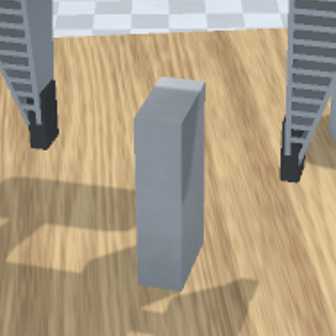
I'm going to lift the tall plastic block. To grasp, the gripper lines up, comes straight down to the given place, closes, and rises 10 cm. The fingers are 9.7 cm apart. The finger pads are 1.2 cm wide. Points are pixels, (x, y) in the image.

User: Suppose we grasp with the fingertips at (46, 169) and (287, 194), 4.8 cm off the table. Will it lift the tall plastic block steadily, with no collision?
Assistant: Yes
